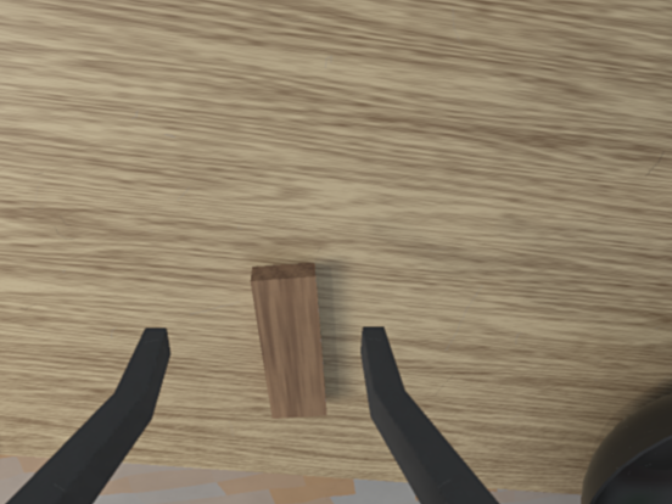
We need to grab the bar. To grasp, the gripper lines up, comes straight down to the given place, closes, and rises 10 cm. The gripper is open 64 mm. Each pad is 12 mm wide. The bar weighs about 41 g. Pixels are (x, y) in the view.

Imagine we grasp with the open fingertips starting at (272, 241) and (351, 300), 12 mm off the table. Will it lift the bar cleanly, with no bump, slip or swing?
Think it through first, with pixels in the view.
Way in: clear.
The fingers overlap it by 2 mm from their tips.
They meet a corner or a slope.
That's too steep for friction to hold.
Answer: No
